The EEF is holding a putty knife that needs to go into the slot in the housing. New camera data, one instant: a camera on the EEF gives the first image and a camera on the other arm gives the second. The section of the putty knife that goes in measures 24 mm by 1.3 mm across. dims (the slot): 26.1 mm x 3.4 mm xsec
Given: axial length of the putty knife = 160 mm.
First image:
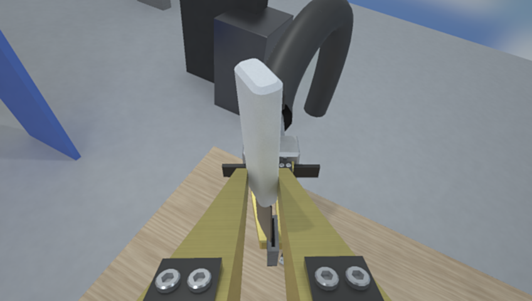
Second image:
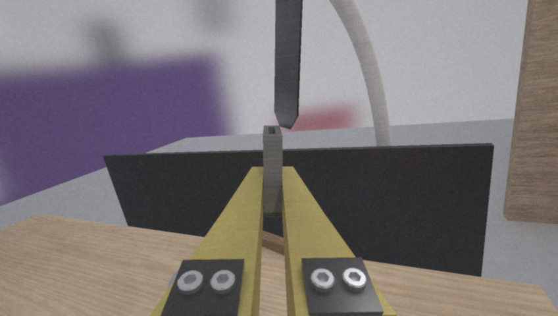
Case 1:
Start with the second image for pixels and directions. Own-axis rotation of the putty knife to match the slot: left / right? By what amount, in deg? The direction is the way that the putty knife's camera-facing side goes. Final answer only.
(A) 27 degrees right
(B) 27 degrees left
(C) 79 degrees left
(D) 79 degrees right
B
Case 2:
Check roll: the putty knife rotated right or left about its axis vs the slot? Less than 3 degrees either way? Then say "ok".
right
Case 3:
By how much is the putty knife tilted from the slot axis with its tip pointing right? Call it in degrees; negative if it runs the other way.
-1
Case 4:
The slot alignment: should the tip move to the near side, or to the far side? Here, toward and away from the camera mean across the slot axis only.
near side
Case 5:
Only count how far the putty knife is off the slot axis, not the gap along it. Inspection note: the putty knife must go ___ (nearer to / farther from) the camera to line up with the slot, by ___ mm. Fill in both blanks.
Nearer to, 1.8 mm
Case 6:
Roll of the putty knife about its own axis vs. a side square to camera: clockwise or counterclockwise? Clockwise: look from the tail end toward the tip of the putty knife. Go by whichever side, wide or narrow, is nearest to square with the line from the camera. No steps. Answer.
counterclockwise
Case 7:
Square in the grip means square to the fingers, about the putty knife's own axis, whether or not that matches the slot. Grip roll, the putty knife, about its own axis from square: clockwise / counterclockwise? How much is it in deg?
counterclockwise, 27 degrees
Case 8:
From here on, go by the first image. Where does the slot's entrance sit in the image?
(272, 231)
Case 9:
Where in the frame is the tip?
(264, 233)
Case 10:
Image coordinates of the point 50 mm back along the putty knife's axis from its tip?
(263, 206)
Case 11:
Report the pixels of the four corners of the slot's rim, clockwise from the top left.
(270, 218), (274, 218), (275, 247), (271, 247)
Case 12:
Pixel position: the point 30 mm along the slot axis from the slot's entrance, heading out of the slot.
(273, 217)
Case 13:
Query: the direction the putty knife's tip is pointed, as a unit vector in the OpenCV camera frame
[0.01, 0.64, 0.77]
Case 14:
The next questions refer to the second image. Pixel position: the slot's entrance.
(272, 129)
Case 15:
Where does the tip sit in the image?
(285, 127)
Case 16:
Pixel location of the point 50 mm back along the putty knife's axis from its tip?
(287, 31)
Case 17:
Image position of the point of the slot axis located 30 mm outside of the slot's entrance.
(271, 73)
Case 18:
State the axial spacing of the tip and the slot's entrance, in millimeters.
0.6 mm
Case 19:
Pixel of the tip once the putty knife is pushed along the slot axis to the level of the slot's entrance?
(285, 129)
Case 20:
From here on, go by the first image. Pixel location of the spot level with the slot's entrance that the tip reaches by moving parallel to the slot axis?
(264, 233)
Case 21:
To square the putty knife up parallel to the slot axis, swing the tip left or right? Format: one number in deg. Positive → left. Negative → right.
1
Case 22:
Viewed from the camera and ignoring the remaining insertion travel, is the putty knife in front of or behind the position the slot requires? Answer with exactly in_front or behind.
in_front
